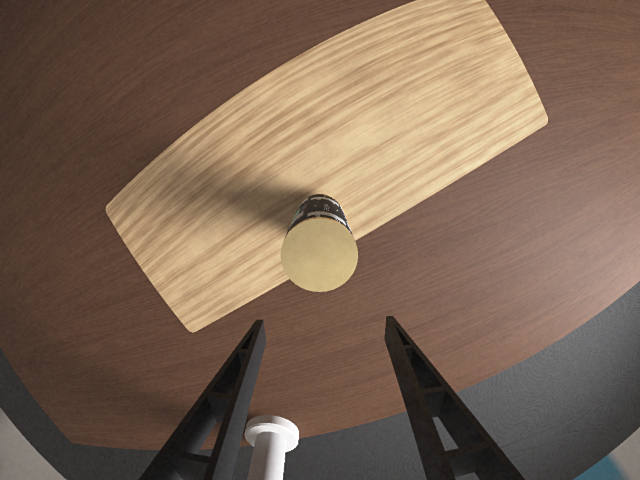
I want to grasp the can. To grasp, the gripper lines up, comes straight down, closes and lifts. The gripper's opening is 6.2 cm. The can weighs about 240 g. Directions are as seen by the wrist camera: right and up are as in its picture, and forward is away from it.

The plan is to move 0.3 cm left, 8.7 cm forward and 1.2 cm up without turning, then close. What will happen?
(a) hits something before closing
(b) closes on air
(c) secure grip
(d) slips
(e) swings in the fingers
d
